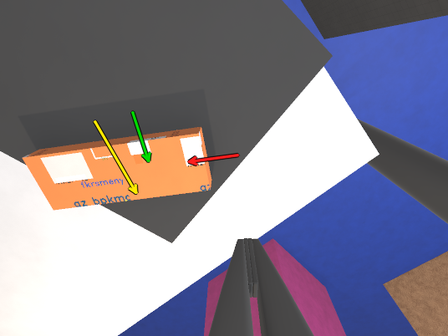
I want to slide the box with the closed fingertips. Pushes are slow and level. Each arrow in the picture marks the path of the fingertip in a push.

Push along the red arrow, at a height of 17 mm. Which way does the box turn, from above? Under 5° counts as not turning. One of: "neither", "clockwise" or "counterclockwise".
neither
